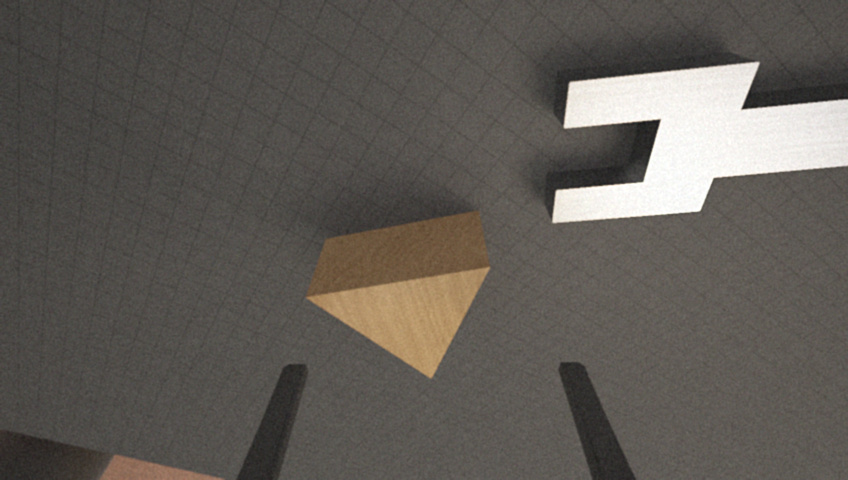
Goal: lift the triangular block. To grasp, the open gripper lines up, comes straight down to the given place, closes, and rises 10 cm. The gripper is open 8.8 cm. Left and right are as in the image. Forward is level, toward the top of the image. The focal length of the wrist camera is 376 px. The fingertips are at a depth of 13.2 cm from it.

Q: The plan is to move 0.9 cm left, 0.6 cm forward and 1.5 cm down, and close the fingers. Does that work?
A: No

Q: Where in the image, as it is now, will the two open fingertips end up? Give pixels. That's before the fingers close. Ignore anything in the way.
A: [289, 322] and [525, 320]
